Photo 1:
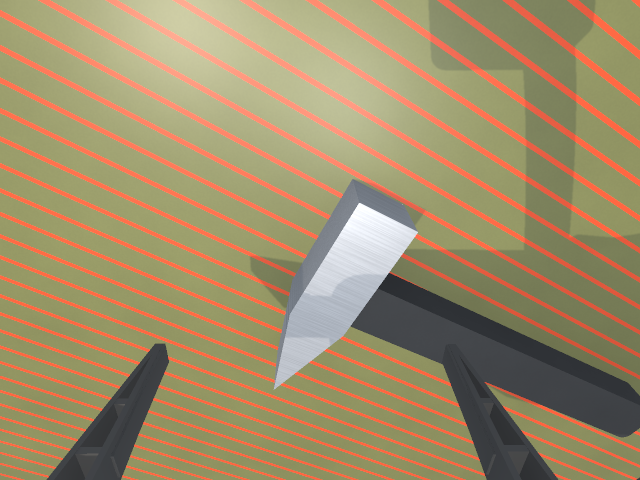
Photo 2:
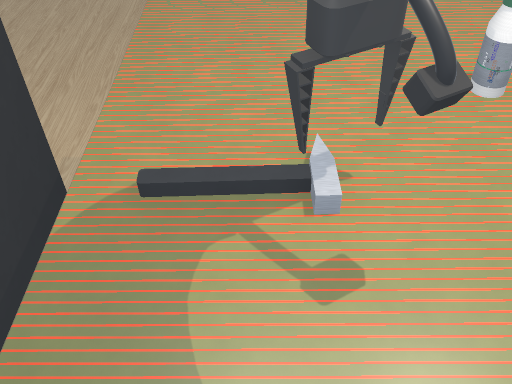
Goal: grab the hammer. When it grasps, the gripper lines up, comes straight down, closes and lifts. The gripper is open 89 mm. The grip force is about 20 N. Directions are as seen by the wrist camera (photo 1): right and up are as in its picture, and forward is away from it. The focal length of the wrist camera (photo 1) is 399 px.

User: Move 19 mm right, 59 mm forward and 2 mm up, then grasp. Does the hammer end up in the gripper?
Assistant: No.
